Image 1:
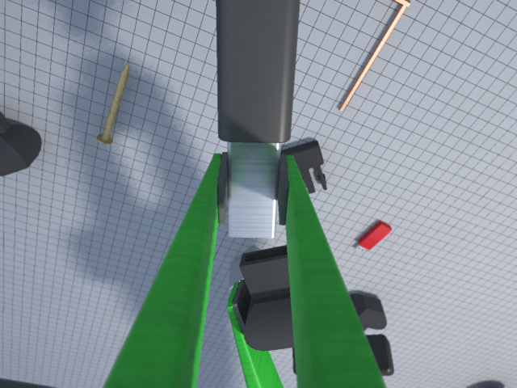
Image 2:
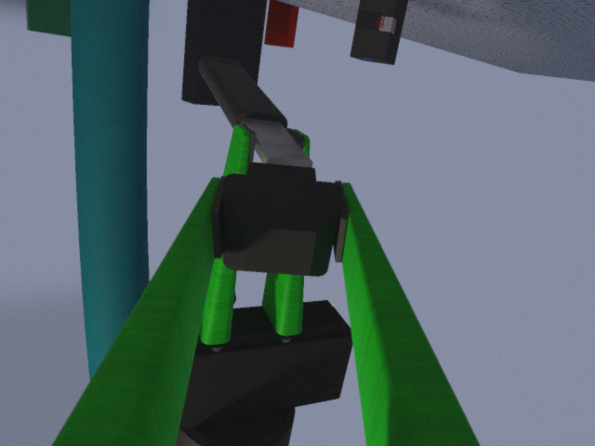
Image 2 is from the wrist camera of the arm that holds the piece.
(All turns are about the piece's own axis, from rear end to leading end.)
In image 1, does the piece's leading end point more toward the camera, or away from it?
Toward
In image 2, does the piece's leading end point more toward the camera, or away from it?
Away
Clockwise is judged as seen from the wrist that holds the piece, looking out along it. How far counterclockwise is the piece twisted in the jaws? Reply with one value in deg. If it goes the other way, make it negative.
-3
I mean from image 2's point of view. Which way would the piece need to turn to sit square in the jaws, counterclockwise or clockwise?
Counterclockwise
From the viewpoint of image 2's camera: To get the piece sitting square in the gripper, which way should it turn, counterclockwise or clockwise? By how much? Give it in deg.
Counterclockwise, 3°
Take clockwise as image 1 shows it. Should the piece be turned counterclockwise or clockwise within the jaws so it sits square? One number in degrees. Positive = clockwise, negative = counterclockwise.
3
